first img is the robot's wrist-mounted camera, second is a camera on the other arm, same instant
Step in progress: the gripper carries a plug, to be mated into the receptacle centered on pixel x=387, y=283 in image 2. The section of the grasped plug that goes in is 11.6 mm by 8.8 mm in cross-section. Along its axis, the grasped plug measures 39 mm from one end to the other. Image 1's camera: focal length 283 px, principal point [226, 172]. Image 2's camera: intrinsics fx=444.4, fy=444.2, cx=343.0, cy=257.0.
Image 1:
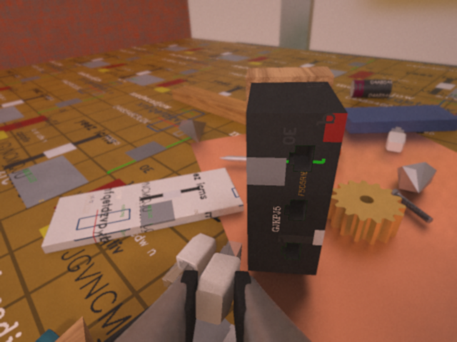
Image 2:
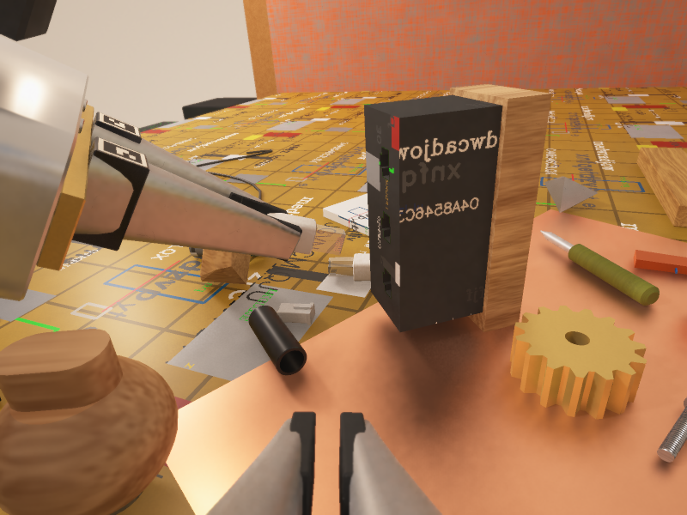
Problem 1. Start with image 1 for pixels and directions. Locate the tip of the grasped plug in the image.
[234, 252]

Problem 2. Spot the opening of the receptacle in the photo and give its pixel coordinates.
[293, 251]

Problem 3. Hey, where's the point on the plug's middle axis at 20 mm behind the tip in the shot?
[223, 276]

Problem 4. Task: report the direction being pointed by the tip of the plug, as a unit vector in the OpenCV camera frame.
[0.27, -0.24, 0.93]

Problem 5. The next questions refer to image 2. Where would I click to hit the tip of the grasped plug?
[342, 242]

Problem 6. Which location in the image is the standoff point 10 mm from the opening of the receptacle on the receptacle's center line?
[367, 287]

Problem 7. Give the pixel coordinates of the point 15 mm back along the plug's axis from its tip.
[313, 237]

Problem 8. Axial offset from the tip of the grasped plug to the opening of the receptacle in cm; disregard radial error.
1.2 cm

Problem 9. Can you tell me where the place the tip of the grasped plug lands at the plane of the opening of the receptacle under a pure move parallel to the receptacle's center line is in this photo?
[365, 238]

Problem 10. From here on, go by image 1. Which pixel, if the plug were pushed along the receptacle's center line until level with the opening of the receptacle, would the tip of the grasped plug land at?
[237, 233]

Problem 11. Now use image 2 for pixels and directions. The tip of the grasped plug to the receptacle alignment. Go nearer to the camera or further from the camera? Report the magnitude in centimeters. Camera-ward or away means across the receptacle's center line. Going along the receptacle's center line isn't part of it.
2.0 cm nearer

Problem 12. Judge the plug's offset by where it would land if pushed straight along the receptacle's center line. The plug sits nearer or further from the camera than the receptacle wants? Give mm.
Further, 20 mm.

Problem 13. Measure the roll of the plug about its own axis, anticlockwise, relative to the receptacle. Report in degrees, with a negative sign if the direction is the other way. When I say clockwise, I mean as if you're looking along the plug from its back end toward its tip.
-3

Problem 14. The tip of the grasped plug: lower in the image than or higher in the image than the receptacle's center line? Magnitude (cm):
2.4 cm higher

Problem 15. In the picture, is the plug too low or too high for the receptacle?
It's too high in the picture.

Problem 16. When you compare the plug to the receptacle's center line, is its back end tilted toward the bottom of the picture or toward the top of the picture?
up
